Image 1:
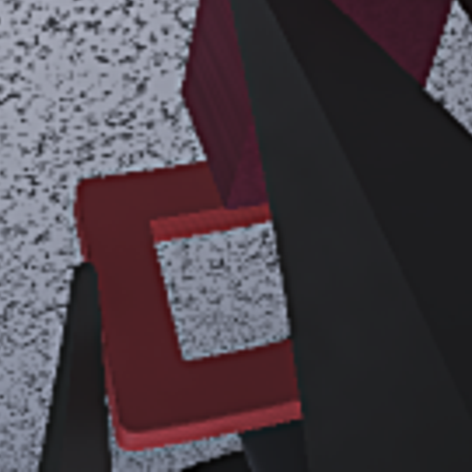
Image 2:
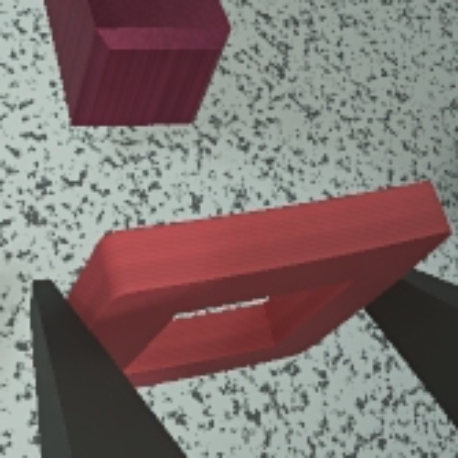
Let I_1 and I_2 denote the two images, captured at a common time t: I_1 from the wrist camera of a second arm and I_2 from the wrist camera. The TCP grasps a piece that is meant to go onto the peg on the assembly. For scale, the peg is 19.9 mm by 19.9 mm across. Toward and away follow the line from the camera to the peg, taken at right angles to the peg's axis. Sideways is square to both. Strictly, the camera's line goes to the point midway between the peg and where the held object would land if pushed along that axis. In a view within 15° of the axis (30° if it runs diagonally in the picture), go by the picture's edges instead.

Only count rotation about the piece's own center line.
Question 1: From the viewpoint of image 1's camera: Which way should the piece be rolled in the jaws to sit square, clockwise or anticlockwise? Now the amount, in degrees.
anticlockwise, 2°
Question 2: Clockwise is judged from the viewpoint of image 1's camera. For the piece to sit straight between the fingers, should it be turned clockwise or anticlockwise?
anticlockwise
